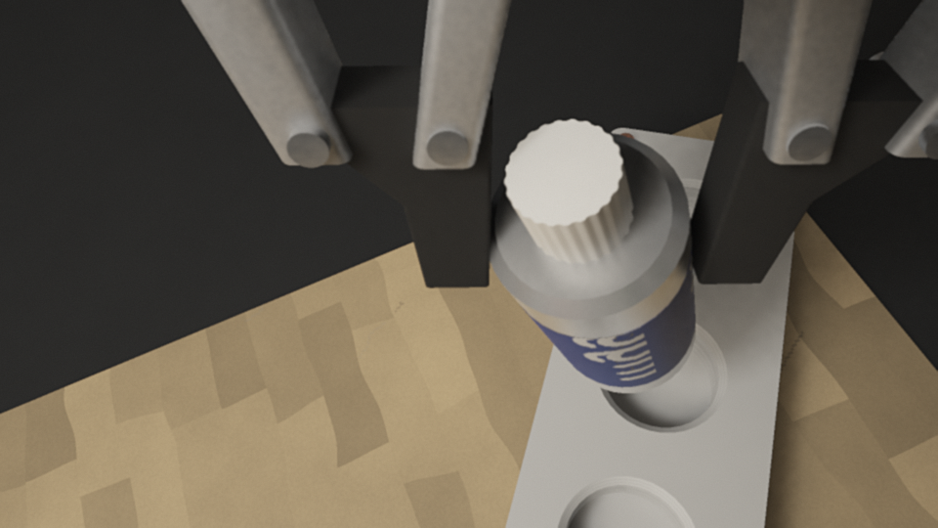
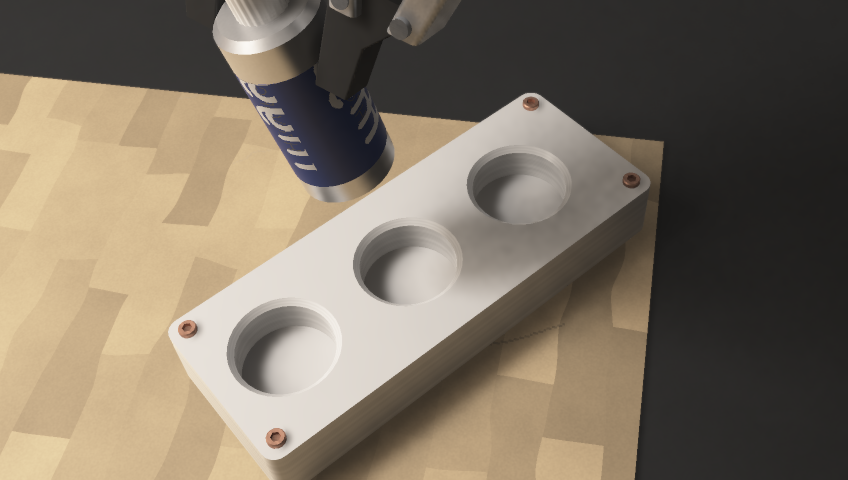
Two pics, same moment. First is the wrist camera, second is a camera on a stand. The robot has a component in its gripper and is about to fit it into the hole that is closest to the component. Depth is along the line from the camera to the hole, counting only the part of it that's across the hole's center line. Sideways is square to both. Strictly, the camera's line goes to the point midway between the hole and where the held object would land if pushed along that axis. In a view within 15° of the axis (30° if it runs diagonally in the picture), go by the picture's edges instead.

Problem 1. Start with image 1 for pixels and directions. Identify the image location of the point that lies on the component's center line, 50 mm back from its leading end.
(589, 237)

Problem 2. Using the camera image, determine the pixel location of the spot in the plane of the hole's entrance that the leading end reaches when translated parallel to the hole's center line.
(615, 389)

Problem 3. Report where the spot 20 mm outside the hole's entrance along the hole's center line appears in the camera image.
(671, 340)

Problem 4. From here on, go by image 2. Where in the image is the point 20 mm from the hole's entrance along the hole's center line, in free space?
(402, 218)

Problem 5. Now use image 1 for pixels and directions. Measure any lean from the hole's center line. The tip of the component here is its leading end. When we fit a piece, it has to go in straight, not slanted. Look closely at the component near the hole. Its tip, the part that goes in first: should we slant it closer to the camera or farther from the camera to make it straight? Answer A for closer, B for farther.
A

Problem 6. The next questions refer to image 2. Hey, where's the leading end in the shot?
(350, 168)

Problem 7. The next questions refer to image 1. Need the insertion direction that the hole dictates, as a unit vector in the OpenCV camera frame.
[0.13, 0.47, 0.87]

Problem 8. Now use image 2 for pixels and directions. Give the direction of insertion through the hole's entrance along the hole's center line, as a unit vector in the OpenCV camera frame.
[0.06, 0.61, 0.79]

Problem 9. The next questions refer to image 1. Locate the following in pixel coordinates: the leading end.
(627, 329)

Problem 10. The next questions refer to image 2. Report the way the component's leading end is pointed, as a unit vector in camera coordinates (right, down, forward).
[0.29, 0.58, 0.76]

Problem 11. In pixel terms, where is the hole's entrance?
(407, 260)

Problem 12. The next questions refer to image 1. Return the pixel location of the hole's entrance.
(660, 369)

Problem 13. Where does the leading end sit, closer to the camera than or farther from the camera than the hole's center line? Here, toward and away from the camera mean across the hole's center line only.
Closer

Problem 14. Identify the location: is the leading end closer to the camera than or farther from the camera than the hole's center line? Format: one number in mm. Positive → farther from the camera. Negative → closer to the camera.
-8.8

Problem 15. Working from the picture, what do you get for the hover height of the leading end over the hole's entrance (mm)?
39.4 mm

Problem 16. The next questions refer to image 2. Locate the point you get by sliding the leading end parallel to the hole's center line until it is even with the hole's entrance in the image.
(365, 255)

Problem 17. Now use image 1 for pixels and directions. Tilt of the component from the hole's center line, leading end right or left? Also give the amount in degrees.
Right, 8°

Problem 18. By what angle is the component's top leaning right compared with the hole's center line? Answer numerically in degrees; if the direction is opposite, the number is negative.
-8

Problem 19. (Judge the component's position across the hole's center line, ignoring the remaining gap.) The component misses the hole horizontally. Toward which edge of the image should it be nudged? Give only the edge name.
right

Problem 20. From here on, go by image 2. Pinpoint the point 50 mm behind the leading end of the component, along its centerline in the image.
(276, 31)

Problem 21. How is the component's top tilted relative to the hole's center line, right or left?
Left

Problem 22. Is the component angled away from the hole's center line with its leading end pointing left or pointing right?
Right
